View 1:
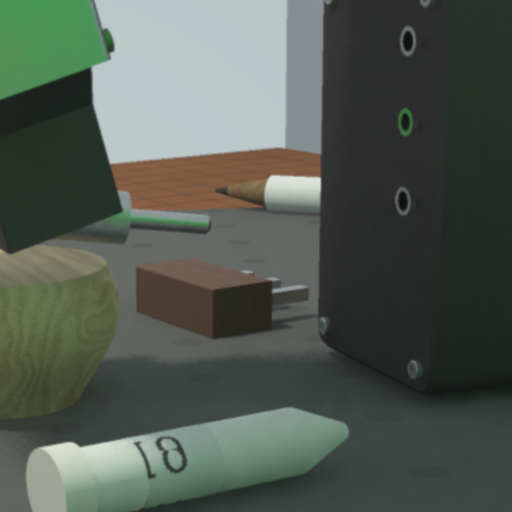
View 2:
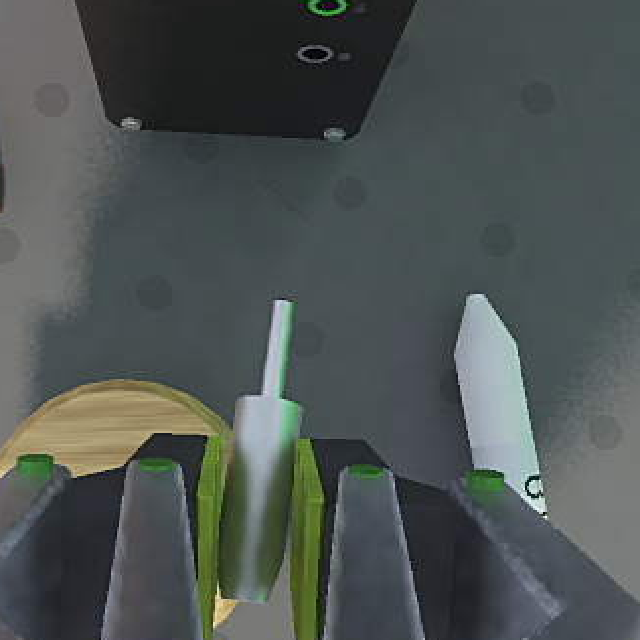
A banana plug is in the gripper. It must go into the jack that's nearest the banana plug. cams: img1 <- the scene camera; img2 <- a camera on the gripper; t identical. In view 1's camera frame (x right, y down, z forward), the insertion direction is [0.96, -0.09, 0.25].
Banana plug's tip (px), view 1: (209, 225)
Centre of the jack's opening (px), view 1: (403, 201)
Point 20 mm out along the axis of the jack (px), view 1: (316, 208)
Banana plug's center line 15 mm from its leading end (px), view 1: (138, 219)
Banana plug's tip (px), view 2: (283, 301)
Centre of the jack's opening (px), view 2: (315, 54)
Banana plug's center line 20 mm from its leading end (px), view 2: (268, 416)
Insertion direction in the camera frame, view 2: [0.03, -0.99, 0.10]
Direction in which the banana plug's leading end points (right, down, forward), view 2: [0.13, -0.96, 0.24]
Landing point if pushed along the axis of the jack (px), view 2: (291, 59)
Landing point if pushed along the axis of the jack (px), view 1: (393, 209)

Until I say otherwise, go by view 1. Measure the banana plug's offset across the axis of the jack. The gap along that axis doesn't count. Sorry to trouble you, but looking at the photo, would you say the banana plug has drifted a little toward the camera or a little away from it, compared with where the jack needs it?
away

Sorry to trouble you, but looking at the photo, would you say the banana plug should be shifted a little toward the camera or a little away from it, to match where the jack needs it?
toward

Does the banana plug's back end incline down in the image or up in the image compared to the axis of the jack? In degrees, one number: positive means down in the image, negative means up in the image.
-9

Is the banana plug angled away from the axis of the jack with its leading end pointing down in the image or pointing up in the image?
Down

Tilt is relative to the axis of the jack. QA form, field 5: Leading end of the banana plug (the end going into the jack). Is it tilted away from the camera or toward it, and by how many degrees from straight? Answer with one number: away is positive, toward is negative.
-5°

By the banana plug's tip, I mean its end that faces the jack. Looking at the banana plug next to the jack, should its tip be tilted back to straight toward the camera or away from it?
Its tip should be tilted back away from the camera.

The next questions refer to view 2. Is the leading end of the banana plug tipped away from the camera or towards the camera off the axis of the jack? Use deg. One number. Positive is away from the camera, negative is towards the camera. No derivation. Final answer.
9

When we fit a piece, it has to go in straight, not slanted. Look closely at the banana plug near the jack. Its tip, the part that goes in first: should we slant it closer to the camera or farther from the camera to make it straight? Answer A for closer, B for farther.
A

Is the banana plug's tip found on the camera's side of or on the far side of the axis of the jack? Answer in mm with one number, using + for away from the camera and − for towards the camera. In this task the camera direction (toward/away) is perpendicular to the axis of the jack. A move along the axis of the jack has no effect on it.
2.1

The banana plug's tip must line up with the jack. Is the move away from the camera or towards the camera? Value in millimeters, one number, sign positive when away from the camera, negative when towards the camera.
-2.1
